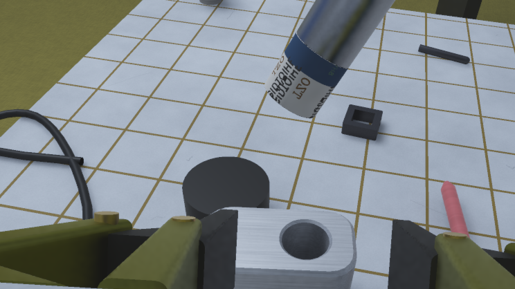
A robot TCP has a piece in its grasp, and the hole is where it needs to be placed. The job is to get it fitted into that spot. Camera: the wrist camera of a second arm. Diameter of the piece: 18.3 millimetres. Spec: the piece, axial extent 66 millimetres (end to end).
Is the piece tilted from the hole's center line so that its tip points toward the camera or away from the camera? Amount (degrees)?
Toward, 13°

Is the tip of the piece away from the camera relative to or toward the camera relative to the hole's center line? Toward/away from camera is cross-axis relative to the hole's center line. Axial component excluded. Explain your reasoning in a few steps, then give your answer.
Tip at (289, 100), hole at (305, 238)
Gap along the axis ≈ 71.2 mm
Pushed straight in, it lands at (283, 247)
Its miss has a component of 9.8 px toward the camera
Scale that way ≈ 1.89 px/mm
Offset = 9.8 / 1.89 = 5.2 mm
Answer: Toward

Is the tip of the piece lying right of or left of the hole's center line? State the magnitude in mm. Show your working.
Tip at (289, 100), hole at (305, 238)
Gap along the axis ≈ 71.2 mm
Pushed straight in, it lands at (283, 247)
Its miss has a component of 22.1 px left
Scale that way ≈ 2.43 px/mm
Offset = 22.1 / 2.43 = 9.1 mm
Answer: Left, 9.1 mm

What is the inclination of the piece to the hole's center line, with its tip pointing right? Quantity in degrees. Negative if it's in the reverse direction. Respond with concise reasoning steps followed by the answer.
Tip at (289, 100)
30 mm back along its center line: (345, 14)
If it were straight, that would be at (294, 5)
The difference has a component of 52.3 px right
At about 3.68 px/mm, that's 52.3 / 3.68 = 14.2 mm
Its rear end leans asin(14.2 / 30) = 28° that way, so its tip points left
Answer: -28
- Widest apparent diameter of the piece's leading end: 60 px
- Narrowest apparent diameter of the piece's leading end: 19 px
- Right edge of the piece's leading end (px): (314, 115)
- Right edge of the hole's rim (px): (329, 240)
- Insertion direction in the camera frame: [-0.06, 0.72, 0.69]
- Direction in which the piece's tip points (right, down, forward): [-0.53, 0.72, 0.44]
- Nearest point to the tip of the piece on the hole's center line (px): (319, 93)
